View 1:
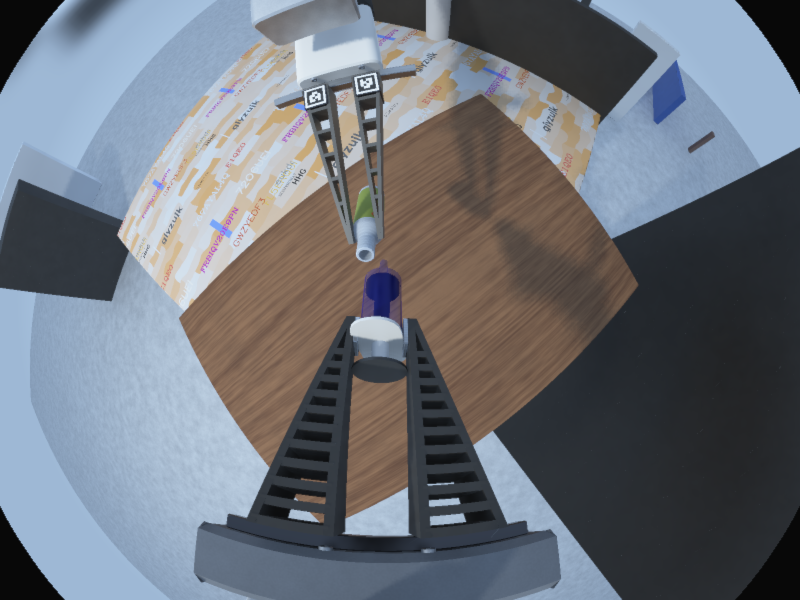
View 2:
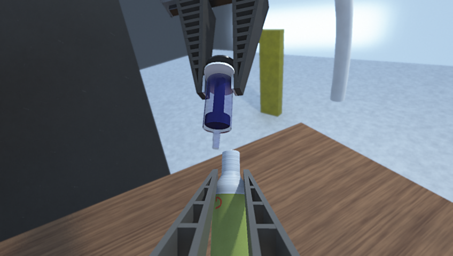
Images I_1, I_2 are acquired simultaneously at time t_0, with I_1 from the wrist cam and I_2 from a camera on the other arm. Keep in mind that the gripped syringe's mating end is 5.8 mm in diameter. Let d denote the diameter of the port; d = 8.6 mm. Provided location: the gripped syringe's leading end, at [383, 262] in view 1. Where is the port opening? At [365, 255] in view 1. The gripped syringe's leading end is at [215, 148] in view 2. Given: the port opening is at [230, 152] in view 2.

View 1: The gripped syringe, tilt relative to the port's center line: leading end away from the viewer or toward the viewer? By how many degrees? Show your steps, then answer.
If it were straight, the gripped syringe would be seen about 41° from end-on
It's seen about 42° from end-on
Its back end leans 42 - 41 = 1° away from the viewer, so its leading end points toward the viewer
=> 1° toward
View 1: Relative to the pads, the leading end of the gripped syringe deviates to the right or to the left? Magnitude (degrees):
0°
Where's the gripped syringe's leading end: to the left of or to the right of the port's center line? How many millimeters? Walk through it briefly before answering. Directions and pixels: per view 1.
Leading end at [383, 262], port at [365, 255]
Gap along the axis ≈ 4.2 mm
Pushed straight in, it lands at [384, 258]
Its miss has a component of 18.8 px to the right
Scale that way ≈ 1.56 px/mm
Offset = 18.8 / 1.56 = 12.1 mm
=> 12.1 mm right
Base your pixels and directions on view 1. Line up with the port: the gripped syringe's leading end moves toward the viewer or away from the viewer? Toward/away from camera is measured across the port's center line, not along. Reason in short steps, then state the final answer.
View 1: leading end at [383, 262], port at [365, 255]
View 2: leading end at [215, 148], port at [230, 152]
Let g be the gap along the axis, d the offset away from view 1's camera, and s the offset to the right in view 1
s ≈ 12.0 mm
In view 1 it looks 3.4 mm out along the axis: 0.64 g + 0.77 d - 0.04 s = 3.4
In view 2 it looks 2.6 mm out along the axis: 0.96 g - 0.26 d - 0.08 s = 2.6
Solving: g = 4.1 mm, d = 1.6 mm
=> toward
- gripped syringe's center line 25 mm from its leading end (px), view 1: [382, 291]
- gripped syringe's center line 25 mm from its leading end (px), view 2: [217, 117]
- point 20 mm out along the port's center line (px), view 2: [231, 125]
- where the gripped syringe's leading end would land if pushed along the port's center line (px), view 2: [215, 154]
